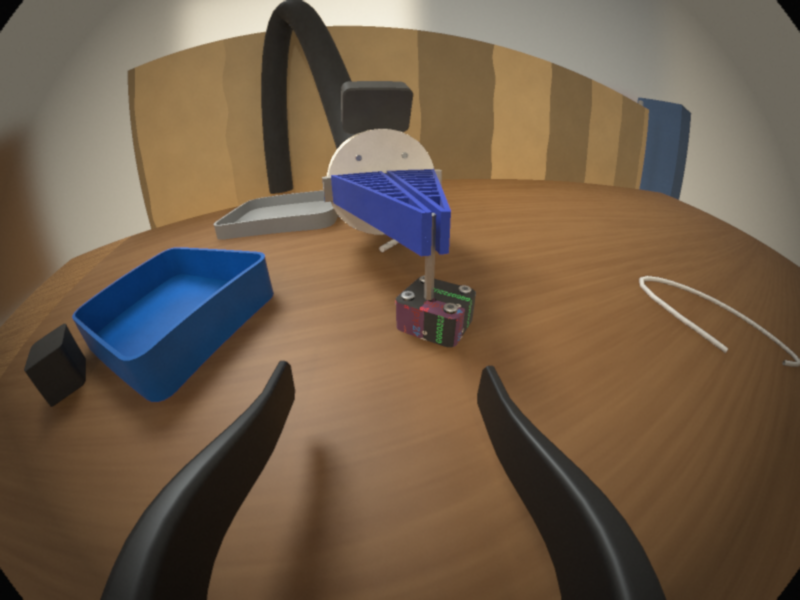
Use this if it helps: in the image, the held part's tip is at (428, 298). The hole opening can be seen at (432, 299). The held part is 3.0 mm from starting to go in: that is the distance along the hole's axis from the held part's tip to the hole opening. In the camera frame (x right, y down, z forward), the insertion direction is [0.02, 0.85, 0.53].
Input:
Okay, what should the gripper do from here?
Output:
Turn the held part 22° clockwise, as seen from its rear end. Move the held part 2 mm right and 4 mm farther from the camera. Then slide it straight in.

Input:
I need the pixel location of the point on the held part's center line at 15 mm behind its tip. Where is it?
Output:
(429, 268)

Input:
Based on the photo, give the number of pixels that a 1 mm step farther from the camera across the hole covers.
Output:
1.1

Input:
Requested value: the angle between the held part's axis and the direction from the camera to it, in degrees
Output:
58°

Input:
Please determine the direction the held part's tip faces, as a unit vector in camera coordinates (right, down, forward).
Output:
[0.02, 0.85, 0.53]

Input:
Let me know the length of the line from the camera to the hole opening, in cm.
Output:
14.0 cm

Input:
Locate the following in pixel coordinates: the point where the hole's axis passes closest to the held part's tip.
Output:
(432, 294)

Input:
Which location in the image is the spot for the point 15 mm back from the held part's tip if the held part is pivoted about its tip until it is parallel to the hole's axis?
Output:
(429, 268)

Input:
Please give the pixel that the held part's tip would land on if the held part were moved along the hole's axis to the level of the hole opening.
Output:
(428, 303)
